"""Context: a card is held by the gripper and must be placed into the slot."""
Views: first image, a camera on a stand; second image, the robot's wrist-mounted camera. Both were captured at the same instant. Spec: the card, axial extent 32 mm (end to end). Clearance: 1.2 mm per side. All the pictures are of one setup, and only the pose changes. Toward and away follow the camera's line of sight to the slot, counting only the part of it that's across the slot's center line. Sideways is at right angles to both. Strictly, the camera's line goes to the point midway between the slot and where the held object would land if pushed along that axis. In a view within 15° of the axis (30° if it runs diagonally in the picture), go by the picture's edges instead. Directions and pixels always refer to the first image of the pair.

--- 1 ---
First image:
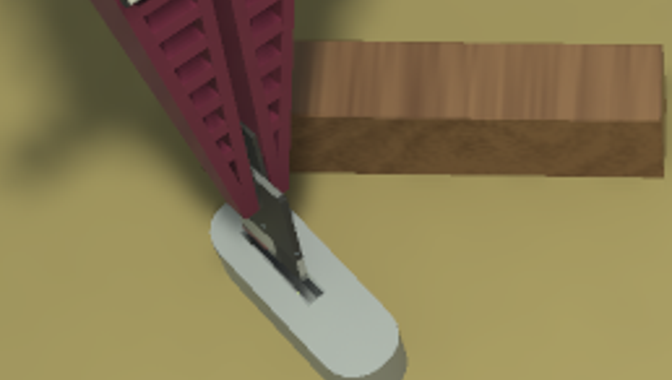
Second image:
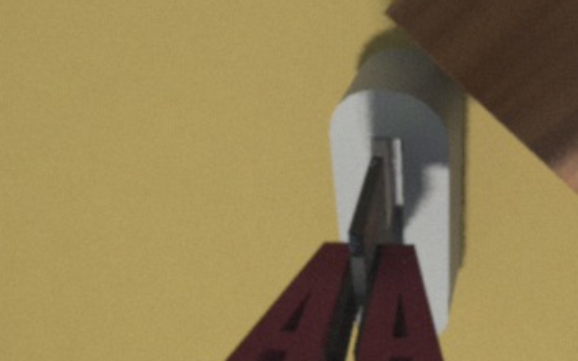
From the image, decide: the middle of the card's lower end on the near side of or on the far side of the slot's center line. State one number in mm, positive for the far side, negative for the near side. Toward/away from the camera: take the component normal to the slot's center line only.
2
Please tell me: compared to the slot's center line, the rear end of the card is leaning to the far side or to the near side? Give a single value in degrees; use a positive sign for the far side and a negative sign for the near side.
11
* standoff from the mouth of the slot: 2 mm

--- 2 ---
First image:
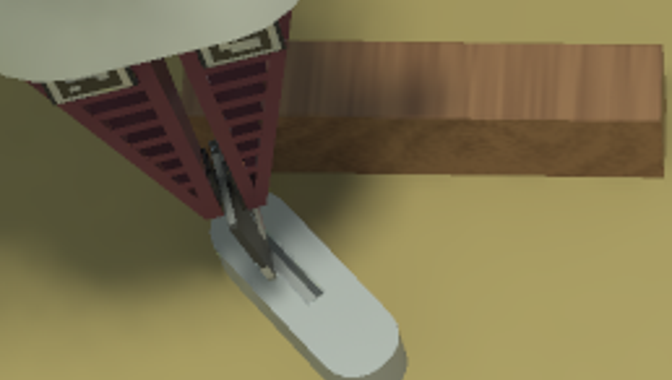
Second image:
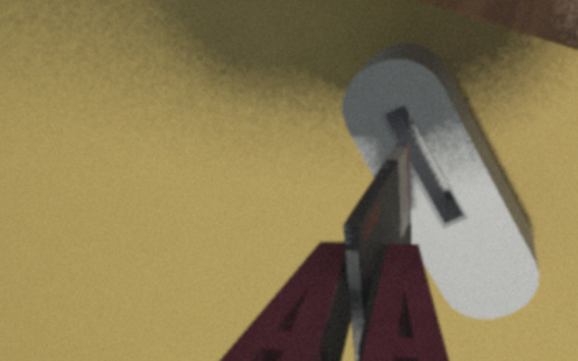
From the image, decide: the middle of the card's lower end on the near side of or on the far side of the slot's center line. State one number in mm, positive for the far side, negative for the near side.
-1
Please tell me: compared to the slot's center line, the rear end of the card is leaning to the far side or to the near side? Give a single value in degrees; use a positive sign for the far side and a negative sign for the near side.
-1
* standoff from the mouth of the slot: 17 mm

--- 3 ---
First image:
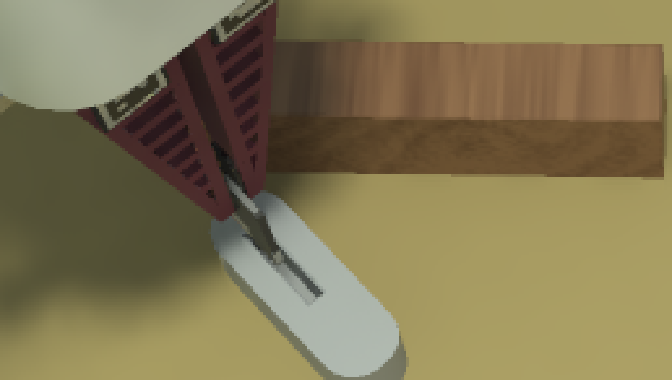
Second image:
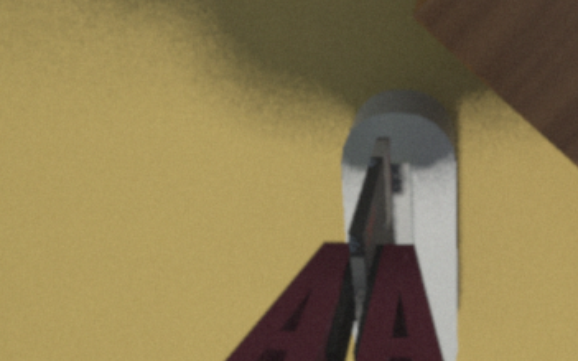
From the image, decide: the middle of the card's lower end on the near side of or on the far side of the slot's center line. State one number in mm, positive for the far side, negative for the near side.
8
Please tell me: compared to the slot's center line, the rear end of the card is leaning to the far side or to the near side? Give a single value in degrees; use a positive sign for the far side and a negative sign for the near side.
-5
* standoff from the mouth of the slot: 6 mm

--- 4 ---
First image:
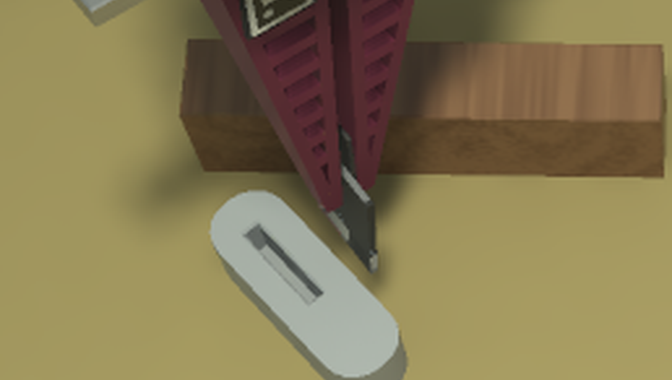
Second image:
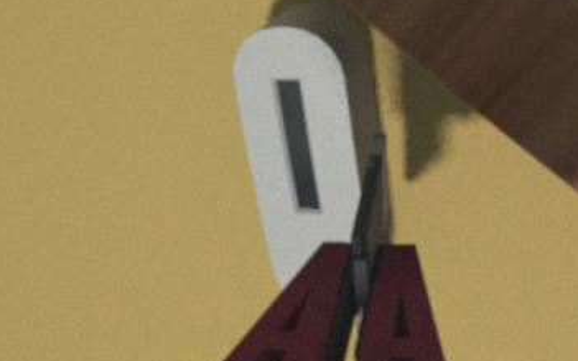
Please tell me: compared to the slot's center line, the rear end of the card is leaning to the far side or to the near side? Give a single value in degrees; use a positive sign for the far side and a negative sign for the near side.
2
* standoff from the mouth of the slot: 3 mm

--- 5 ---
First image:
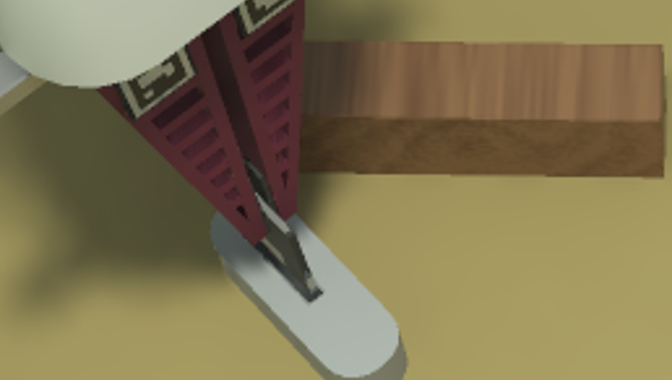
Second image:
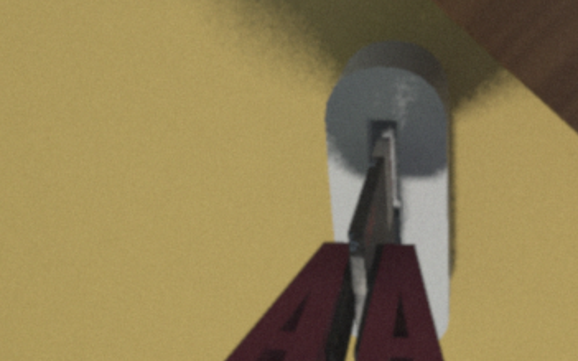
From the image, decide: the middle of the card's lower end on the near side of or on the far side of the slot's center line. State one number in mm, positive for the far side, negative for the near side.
-1
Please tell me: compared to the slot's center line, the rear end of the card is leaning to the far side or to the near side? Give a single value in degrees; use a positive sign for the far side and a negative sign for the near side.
0
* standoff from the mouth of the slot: 2 mm
